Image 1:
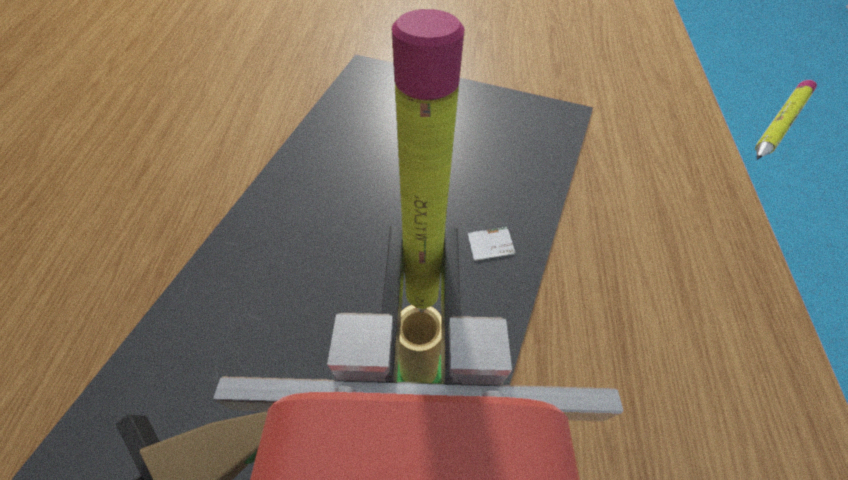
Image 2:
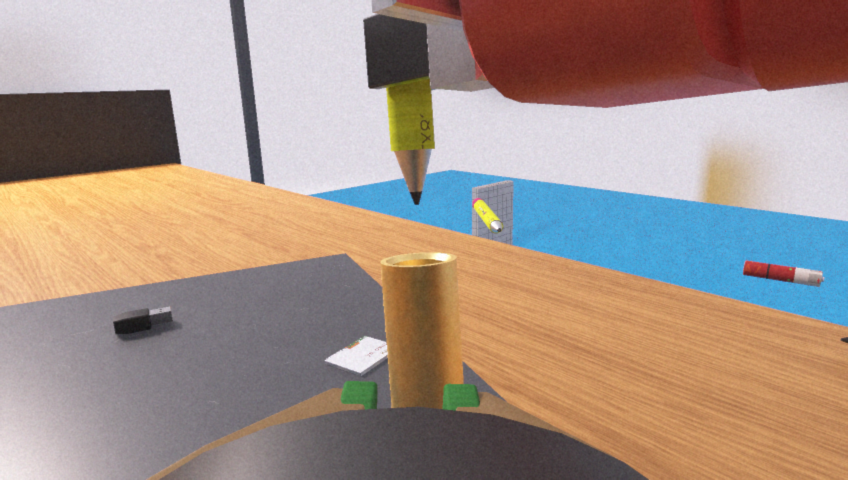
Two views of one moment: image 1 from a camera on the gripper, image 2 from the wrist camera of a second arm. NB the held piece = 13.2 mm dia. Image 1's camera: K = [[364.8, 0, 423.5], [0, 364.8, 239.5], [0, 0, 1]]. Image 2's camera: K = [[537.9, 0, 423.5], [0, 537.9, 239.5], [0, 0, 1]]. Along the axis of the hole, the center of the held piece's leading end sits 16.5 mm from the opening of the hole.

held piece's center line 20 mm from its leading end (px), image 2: (412, 137)
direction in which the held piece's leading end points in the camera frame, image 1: [-0.01, 0.59, 0.81]
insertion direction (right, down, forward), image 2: [0.06, 0.99, 0.14]
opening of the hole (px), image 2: (418, 259)
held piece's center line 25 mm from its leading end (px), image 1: (422, 283)
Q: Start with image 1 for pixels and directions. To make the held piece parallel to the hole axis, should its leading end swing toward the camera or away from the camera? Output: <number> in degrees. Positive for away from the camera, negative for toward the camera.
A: 0
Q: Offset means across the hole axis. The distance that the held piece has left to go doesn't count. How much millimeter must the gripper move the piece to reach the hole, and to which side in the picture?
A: 0.9 mm to the left
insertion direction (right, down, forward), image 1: [-0.02, 0.59, 0.81]
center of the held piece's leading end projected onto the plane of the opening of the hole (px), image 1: (421, 326)
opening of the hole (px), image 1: (419, 326)
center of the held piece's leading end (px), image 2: (416, 204)
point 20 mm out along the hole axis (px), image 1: (419, 307)
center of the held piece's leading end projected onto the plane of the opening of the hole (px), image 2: (420, 258)
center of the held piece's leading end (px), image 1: (421, 311)
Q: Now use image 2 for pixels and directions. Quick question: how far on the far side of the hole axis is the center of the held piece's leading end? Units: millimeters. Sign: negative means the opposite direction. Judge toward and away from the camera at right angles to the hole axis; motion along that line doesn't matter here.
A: +0.7
